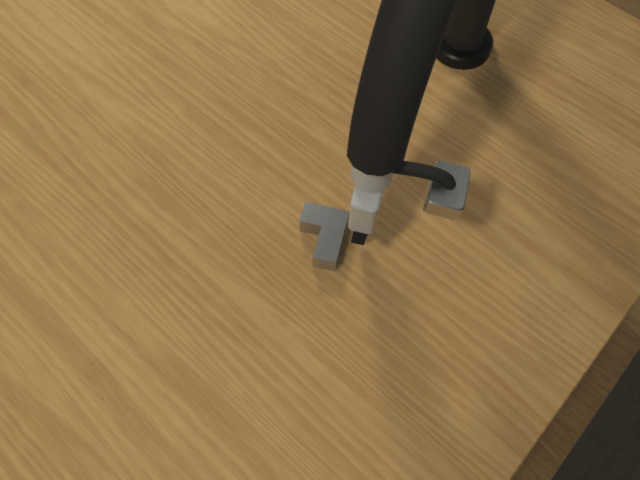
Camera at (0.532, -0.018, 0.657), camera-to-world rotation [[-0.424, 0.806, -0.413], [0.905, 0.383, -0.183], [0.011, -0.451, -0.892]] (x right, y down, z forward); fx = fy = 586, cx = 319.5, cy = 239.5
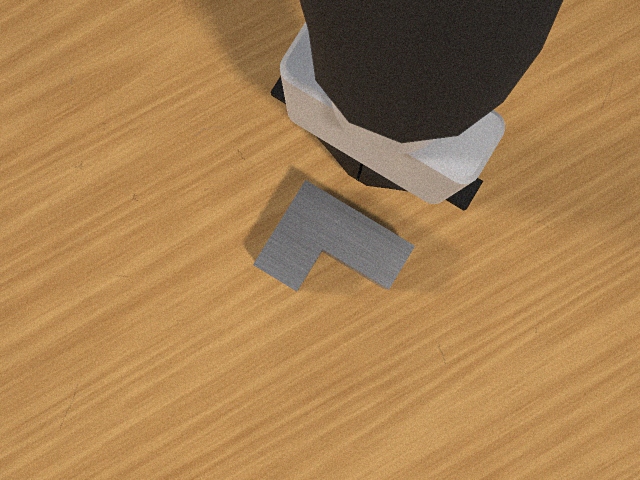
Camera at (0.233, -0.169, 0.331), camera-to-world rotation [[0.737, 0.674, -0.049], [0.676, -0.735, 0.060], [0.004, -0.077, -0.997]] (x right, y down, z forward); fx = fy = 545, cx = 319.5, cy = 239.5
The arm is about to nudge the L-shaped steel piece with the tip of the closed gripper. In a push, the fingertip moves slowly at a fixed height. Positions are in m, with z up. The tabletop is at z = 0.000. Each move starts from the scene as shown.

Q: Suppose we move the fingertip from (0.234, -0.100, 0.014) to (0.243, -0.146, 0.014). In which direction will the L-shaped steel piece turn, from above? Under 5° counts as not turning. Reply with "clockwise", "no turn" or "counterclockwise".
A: clockwise

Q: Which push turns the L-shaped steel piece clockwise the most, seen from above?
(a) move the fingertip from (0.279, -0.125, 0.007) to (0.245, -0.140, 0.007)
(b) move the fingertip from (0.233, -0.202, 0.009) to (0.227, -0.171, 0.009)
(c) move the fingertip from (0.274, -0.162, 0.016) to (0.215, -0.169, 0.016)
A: (c)

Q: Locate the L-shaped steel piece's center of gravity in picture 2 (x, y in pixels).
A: (330, 242)

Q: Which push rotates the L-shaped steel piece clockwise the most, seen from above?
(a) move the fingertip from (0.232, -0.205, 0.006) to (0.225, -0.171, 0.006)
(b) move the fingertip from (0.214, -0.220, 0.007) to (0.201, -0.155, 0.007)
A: (b)

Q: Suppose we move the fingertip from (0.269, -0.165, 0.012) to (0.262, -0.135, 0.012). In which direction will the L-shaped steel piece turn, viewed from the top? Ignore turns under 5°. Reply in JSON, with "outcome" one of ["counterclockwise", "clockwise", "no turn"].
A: {"outcome": "counterclockwise"}

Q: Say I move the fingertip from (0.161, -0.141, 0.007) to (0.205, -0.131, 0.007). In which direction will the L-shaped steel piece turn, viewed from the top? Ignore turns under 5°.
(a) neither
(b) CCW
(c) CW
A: c

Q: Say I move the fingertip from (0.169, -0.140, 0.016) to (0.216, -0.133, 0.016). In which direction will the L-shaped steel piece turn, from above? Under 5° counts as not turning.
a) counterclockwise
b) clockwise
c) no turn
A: b

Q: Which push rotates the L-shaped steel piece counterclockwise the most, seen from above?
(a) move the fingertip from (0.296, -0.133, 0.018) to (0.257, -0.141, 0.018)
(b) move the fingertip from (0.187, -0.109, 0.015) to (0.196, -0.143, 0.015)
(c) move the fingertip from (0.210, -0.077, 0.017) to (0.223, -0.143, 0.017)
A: (b)
